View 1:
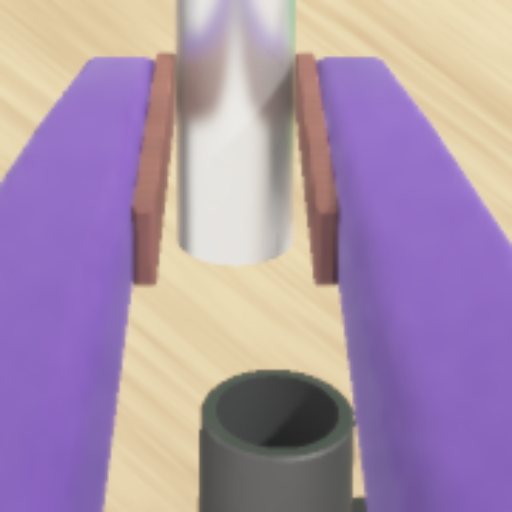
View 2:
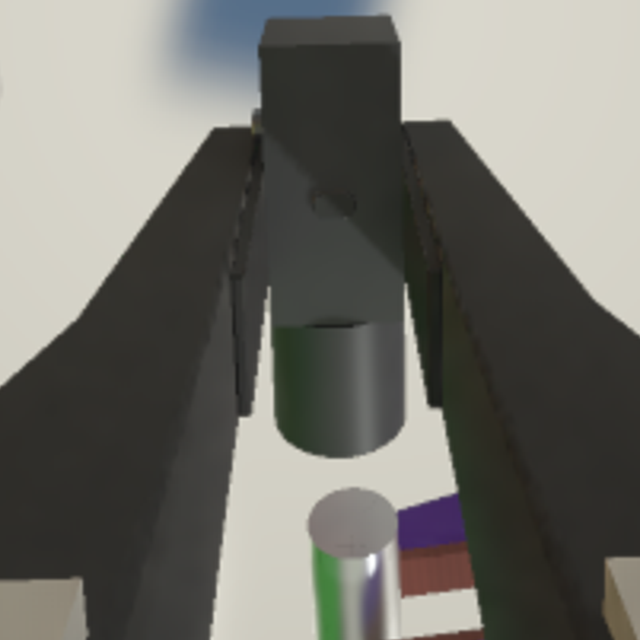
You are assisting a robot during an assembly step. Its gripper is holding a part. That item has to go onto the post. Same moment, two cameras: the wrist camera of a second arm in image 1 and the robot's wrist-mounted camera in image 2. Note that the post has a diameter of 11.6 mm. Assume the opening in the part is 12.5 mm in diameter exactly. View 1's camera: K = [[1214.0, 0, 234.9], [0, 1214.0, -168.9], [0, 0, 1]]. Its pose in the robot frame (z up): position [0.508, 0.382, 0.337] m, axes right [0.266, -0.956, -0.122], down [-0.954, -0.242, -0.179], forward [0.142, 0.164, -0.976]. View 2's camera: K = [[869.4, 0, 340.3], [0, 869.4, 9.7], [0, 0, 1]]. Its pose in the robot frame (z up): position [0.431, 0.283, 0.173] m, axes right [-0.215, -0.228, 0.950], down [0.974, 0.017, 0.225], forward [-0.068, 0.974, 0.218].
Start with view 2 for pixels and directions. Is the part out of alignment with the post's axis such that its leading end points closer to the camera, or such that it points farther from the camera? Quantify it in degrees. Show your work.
If it were straight, the part would be seen about 52° from end-on
It's seen about 54° from end-on
Its rear end leans 54 - 52 = 2° farther from the camera, so its leading end points closer to the camera
Final answer: 2 deg closer
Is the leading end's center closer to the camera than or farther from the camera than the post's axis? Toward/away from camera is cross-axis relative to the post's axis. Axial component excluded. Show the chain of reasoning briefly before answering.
View 2: leading end at (340, 414), post at (352, 521)
View 1: leading end at (277, 410), post at (235, 236)
Let g be the gap along the axis, d the offset away from view 2's camera, and s the offset to the right in view 2
s ≈ -0.8 mm
In view 2 it looks 11.0 mm out along the axis: 0.73 g + 0.68 d = 11.0
In view 1 it looks 4.2 mm across the axis (right is positive): -1.0 d + 0.01 s = 4.2
Solving: g = 19.0 mm, d = -4.2 mm
Final answer: closer
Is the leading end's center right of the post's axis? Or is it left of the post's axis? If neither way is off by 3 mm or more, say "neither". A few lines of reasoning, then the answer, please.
Leading end at (340, 414), post at (352, 521)
Gap along the axis ≈ 19.1 mm
Pushed straight on, it lands at (347, 549)
Its miss has a component of 6.5 px left
Scale that way ≈ 7.95 px/mm
Offset = 6.5 / 7.95 = 0.8 mm
Final answer: neither
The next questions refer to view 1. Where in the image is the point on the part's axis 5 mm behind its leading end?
(276, 456)
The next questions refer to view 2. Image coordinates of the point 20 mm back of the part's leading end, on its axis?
(335, 258)
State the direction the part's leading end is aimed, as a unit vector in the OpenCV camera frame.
[0.03, 0.98, 0.19]
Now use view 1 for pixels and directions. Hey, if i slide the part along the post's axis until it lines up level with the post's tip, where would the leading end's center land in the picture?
(278, 232)
